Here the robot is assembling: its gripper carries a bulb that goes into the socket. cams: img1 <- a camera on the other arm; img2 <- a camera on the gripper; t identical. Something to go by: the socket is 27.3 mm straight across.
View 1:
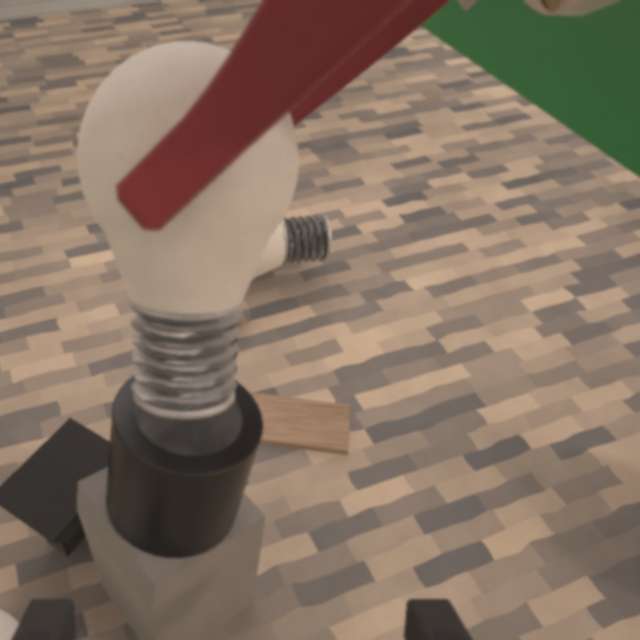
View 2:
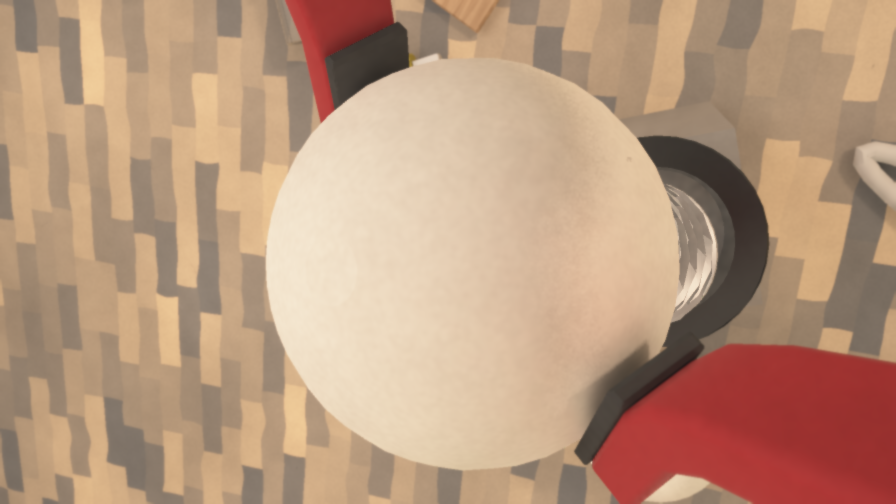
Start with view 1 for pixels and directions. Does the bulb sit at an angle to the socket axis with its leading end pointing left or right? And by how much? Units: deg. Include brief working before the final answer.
Leading end at (184,396)
50 mm back along its center line: (188,188)
If it were straight, that would be at (217,216)
The difference has a component of 35.9 px left
At about 4.91 px/mm, that's 35.9 / 4.91 = 7.3 mm
Its back end leans asin(7.3 / 50) = 8° that way, so its leading end points right
=> 8° right
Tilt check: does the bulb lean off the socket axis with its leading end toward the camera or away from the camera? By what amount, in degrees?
18° toward
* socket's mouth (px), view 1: (189,413)
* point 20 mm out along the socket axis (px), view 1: (200,354)
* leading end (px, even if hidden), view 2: (646,253)
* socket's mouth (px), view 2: (654,242)
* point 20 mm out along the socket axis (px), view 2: (652,252)
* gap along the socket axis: 5.2 mm
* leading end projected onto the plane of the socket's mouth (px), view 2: (647,250)
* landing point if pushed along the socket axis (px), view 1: (181,411)
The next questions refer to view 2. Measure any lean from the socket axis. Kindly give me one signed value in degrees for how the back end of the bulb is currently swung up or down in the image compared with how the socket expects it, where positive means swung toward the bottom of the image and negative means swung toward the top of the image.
-3°
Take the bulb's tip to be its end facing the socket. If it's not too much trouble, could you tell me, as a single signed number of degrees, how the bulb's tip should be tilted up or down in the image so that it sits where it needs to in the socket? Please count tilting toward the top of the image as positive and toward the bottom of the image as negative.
+3°
